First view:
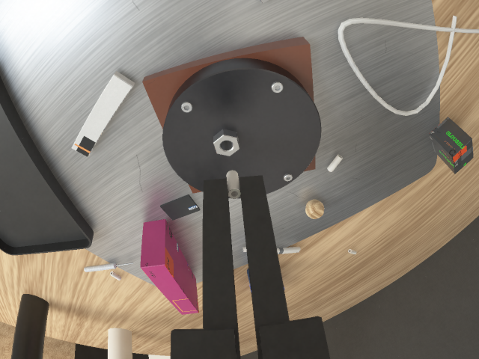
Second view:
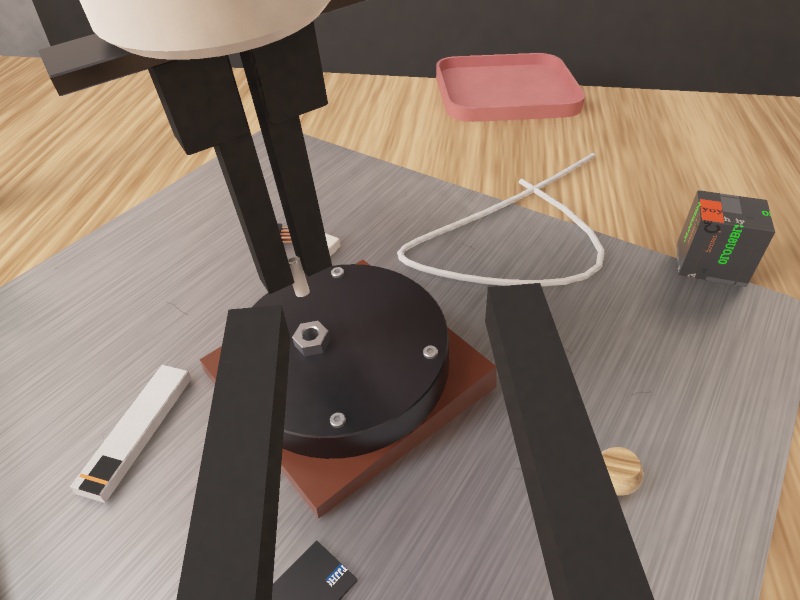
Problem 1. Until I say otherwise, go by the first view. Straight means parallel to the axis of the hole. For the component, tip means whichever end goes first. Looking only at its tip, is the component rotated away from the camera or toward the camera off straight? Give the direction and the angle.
Away from the camera, 11.1°

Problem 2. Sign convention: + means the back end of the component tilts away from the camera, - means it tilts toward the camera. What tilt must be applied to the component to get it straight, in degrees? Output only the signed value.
+11.1

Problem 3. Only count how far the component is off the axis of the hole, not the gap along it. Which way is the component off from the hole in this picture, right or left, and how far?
Right, 1.9 mm

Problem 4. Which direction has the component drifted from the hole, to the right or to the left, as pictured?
It has drifted to the right.

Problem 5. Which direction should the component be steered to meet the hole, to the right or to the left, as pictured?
It should be steered to the left.
